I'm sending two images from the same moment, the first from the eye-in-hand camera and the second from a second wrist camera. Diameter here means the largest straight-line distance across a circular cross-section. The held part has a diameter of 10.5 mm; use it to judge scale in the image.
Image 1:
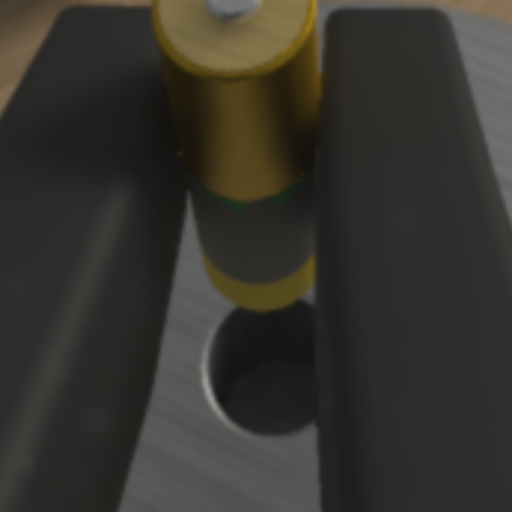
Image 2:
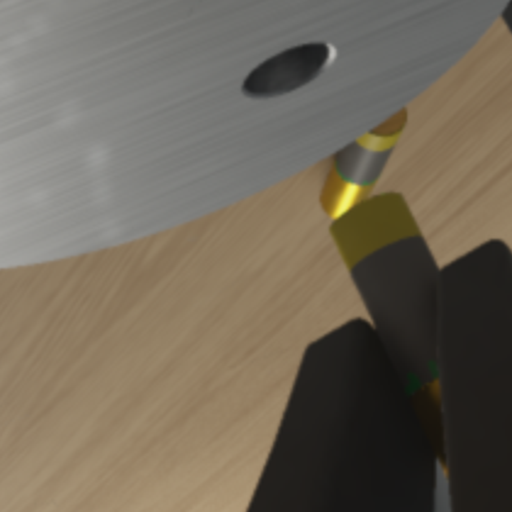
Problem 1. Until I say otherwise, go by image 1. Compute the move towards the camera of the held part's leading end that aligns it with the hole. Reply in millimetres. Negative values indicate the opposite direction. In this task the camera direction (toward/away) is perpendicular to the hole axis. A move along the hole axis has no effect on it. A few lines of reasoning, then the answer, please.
Image 1: tip at (264,246), hole at (273,361)
Image 2: tip at (364,210), hole at (288,71)
Let g be the gap along the axis, d the offset away from image 1's camera, and s the offset to the right in image 1
s ≈ 0.5 mm
In image 1 it looks 8.7 mm out along the axis: 0.28 g + 0.96 d - 0.01 s = 8.7
In image 2 it looks 20.2 mm out along the axis: 0.92 g + 0.35 d + 0.18 s = 20.2
Solving: g = 20.7 mm, d = 3.0 mm
=> +3.0
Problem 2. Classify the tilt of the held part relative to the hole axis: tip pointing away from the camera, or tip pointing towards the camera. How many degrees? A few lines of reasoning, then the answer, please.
If it were straight, the held part would be seen about 19° from end-on
It's seen about 19° from end-on
Its back end leans 19 - 19 = 0°
=> 0°
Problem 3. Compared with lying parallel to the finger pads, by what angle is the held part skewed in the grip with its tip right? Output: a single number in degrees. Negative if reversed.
0
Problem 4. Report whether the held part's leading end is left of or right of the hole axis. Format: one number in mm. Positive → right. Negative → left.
+0.5
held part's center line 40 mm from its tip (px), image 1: (237,28)
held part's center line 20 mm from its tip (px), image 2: (432,349)
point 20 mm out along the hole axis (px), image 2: (352,203)
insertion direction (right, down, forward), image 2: [-0.44, -0.85, 0.28]
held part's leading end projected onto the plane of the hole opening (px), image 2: (299,76)
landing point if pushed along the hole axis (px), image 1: (274,325)
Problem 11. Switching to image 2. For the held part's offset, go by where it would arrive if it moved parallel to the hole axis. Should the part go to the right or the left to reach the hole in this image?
The left
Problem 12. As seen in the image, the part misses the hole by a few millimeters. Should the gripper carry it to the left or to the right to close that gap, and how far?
To the left, 1.0 mm
